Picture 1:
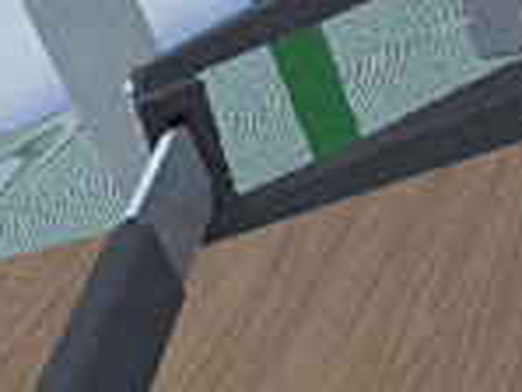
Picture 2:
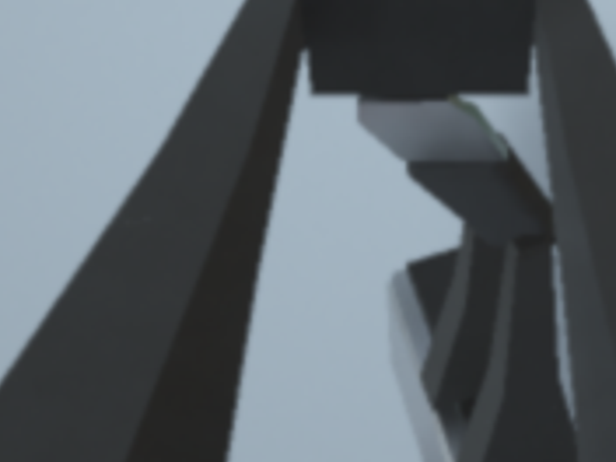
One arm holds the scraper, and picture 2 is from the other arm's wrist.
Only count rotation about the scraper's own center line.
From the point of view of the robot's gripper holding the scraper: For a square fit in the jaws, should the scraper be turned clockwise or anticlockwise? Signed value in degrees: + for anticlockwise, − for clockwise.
-28.3
